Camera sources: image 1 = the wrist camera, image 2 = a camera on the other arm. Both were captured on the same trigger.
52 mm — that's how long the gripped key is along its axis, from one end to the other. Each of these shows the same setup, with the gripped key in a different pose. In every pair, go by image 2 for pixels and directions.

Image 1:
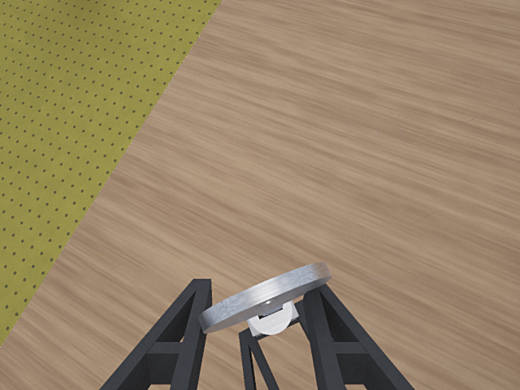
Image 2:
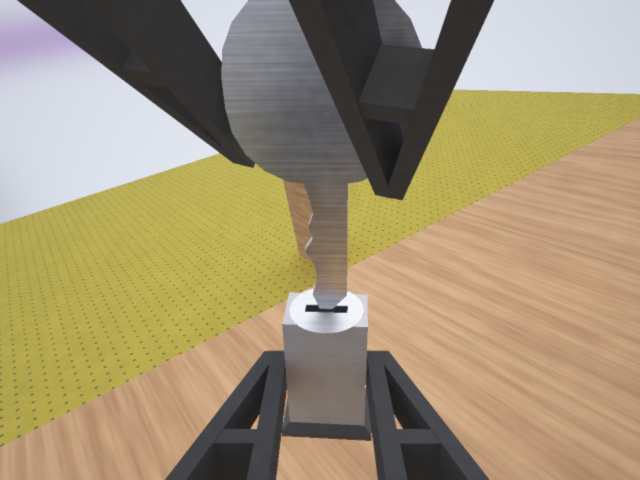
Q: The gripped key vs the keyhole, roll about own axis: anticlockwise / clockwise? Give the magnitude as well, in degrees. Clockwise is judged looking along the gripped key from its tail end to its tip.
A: 0°
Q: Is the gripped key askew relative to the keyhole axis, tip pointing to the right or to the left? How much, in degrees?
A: 0°
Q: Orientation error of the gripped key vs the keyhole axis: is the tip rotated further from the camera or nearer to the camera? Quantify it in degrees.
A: 0°
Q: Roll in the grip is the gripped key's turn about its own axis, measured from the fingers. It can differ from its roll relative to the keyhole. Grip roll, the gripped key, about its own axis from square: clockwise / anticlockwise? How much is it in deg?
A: Anticlockwise, 23°

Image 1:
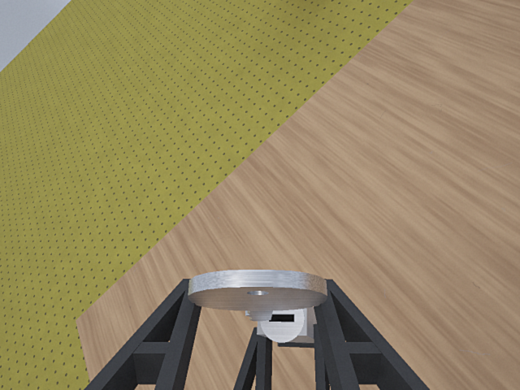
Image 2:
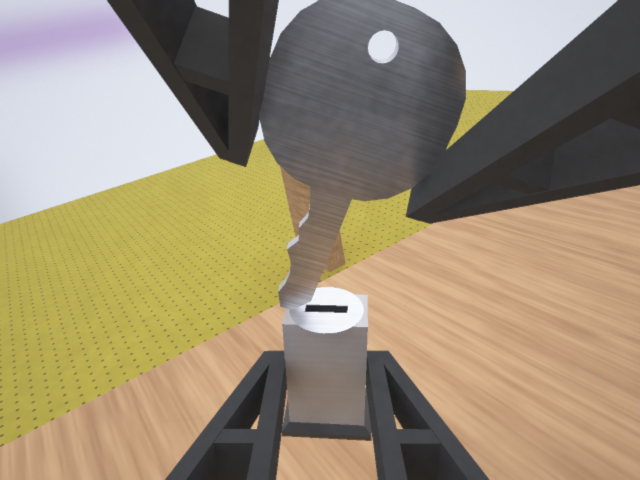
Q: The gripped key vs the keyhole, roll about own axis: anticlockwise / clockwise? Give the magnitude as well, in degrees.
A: Anticlockwise, 3°
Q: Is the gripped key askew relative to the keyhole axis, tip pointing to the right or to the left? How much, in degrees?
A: Left, 19°
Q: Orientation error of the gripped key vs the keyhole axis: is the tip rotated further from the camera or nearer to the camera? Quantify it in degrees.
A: Further, 2°
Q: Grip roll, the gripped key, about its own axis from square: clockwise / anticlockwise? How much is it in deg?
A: 0°

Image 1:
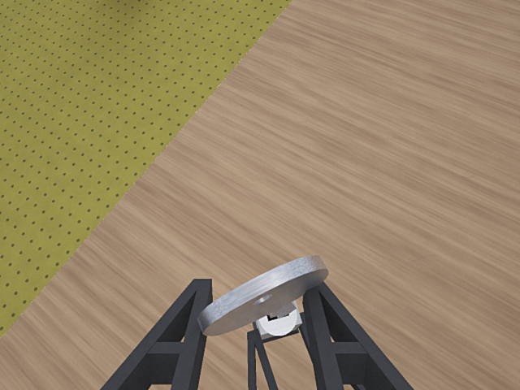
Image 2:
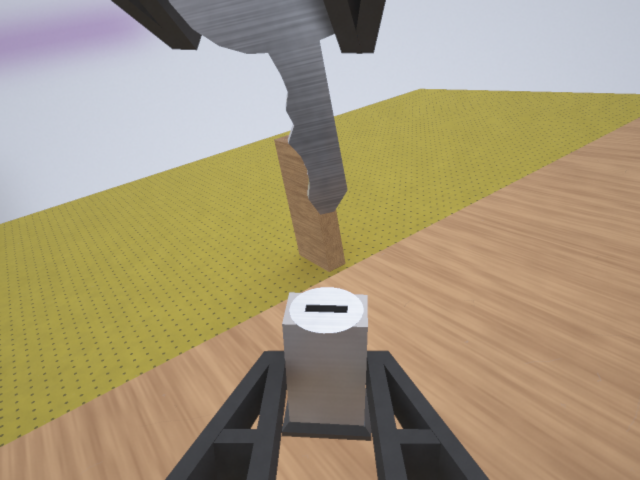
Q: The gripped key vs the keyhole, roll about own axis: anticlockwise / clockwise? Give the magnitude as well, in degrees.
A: Anticlockwise, 11°
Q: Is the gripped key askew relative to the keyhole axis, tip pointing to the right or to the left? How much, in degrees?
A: Right, 10°
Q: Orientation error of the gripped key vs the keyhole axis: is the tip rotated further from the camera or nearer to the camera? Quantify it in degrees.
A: Nearer, 1°
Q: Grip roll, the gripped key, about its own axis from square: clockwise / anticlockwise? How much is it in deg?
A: Anticlockwise, 26°
